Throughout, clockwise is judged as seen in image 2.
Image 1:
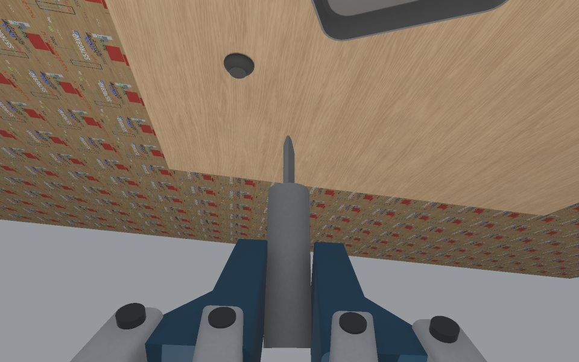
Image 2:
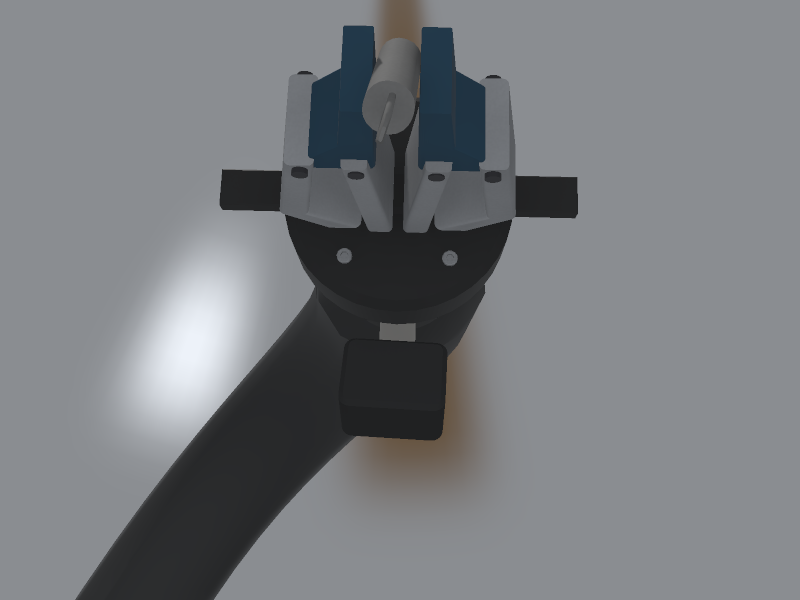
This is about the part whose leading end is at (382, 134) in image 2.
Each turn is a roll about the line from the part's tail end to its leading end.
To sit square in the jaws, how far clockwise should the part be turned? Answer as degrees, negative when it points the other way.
-17
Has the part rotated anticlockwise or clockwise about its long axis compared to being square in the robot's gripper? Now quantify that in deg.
17 deg clockwise
